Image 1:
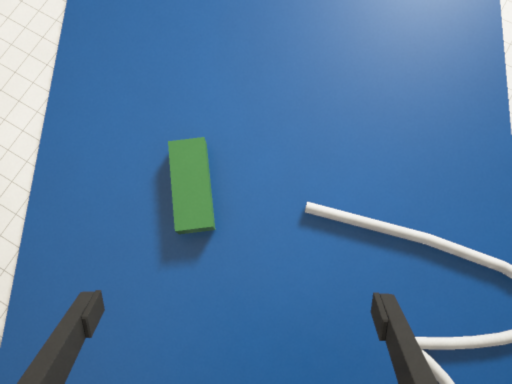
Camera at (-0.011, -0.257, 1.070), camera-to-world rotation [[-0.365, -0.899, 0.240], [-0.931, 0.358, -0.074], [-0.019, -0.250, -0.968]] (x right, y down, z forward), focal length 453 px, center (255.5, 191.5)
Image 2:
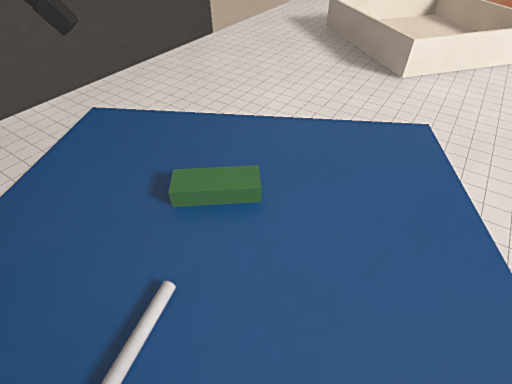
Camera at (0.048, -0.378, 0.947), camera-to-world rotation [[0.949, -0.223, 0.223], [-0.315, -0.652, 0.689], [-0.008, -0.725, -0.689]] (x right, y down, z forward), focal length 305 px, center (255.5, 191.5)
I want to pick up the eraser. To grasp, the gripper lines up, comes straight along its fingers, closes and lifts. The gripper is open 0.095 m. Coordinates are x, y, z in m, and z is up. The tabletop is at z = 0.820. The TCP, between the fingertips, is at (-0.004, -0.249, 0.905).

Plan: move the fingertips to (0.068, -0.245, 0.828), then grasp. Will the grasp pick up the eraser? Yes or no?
Yes

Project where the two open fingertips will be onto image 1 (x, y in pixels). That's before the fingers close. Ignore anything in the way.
(108, 180) and (278, 181)

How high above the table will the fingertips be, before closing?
0.008 m
